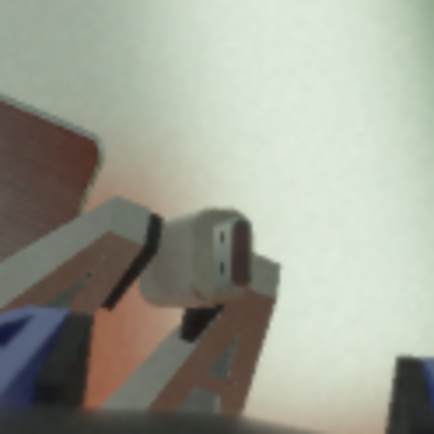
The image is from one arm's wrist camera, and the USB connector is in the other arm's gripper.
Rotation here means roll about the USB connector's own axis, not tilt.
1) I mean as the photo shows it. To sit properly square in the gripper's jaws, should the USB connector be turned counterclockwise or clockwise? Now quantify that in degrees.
19 degrees clockwise
